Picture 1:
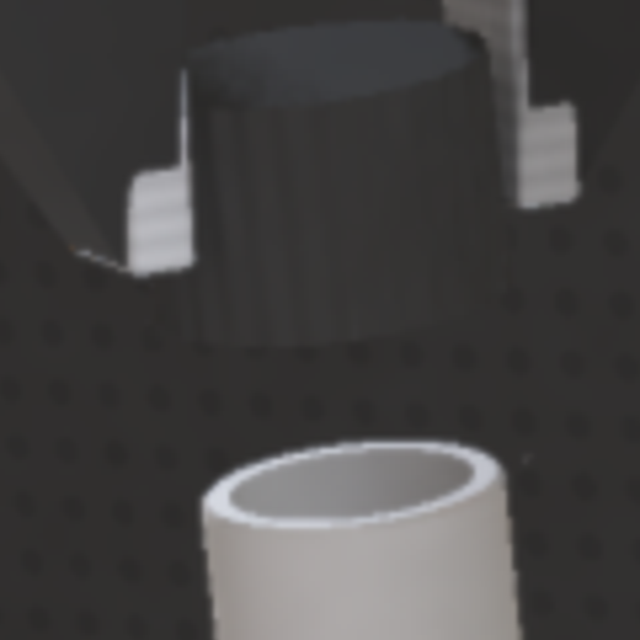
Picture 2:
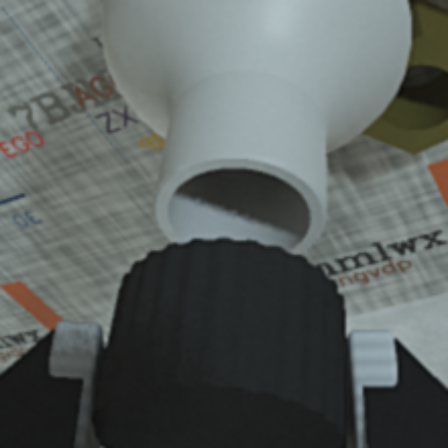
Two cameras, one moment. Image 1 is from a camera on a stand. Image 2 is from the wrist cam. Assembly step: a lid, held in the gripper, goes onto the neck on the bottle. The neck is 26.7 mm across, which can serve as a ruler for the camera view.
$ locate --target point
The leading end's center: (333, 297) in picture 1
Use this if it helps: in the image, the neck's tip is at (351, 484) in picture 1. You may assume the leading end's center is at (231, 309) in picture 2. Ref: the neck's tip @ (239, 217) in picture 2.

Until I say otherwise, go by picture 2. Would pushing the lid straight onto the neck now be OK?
Yes. It's lined up and straight, so slide it straight on.
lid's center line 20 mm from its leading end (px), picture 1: (308, 72)
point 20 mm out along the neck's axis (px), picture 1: (328, 263)
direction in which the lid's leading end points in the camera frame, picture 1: [0.13, 0.92, 0.36]
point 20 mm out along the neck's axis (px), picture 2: (228, 327)
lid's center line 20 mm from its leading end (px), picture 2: (217, 439)
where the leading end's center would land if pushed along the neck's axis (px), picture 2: (240, 218)
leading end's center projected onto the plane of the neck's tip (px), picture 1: (353, 483)
